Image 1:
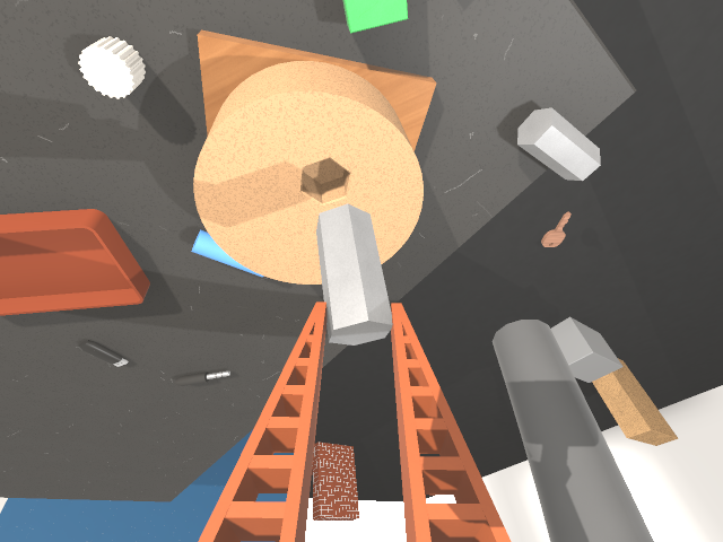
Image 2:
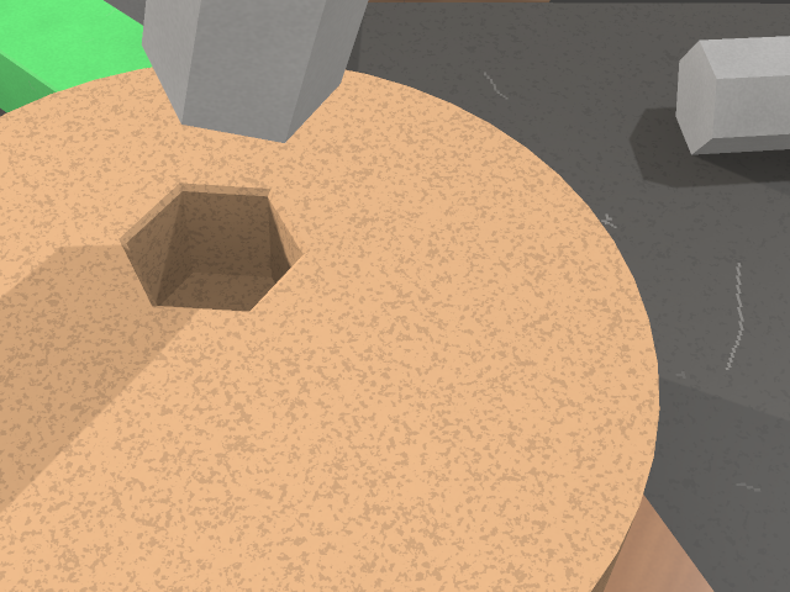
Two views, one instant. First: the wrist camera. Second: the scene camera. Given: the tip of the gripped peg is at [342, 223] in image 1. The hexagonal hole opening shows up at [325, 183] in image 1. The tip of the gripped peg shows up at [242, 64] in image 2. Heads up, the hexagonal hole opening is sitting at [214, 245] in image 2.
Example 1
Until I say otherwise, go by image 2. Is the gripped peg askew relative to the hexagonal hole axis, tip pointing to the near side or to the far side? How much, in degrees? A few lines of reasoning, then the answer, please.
Tip at [242, 64]
10 mm back along its center line: [252, 19]
If it were straight, that would be at [239, 10]
The difference has a component of 8.5 px to the near side
At about 4.41 px/mm, that's 8.5 / 4.41 = 1.9 mm
Its rear end leans asin(1.9 / 10) = 11° that way, so its tip points to the far side
=> 11 deg to the far side

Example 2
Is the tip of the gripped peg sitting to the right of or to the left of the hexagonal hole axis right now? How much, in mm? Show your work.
Tip at [242, 64], hexagonal hole at [214, 245]
Gap along the axis ≈ 37.1 mm
Pushed straight in, it lands at [253, 231]
Its miss has a component of 40.5 px right
Scale that way ≈ 5.85 px/mm
Offset = 40.5 / 5.85 = 6.9 mm
=> 6.9 mm right

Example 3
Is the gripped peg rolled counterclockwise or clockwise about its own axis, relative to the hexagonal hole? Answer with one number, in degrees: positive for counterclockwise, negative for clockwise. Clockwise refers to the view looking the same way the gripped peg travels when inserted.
2

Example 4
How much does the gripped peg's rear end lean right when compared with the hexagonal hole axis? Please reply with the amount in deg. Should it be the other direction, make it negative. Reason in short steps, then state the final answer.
Tip at [242, 64]
10 mm back along its center line: [252, 19]
If it were straight, that would be at [239, 10]
The difference has a component of 12.3 px right
At about 7.06 px/mm, that's 12.3 / 7.06 = 1.7 mm
Its rear end leans asin(1.7 / 10) = 10° that way, so its tip points left
=> 10

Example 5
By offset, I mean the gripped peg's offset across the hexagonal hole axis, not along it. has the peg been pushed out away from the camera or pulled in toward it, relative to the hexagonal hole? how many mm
pushed out away from the camera, 2.4 mm

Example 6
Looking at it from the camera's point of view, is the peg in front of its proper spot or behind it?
behind
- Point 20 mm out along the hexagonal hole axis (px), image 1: [327, 202]
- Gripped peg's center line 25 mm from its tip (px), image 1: [349, 264]
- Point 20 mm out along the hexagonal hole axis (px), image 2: [205, 161]
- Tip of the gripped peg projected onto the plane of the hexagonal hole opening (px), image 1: [338, 184]
